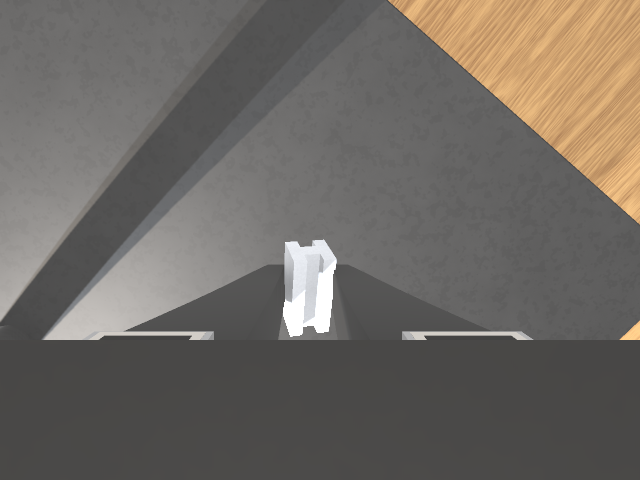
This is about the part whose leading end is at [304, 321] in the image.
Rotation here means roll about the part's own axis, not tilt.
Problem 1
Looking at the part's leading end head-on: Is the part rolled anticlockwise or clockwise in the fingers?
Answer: Clockwise

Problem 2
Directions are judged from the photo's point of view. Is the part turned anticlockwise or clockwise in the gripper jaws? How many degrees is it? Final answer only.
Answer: Anticlockwise, 15 degrees

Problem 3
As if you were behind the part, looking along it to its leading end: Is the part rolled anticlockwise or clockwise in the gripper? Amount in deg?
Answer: Anticlockwise, 15 degrees

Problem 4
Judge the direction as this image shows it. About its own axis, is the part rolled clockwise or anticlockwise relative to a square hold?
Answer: Anticlockwise
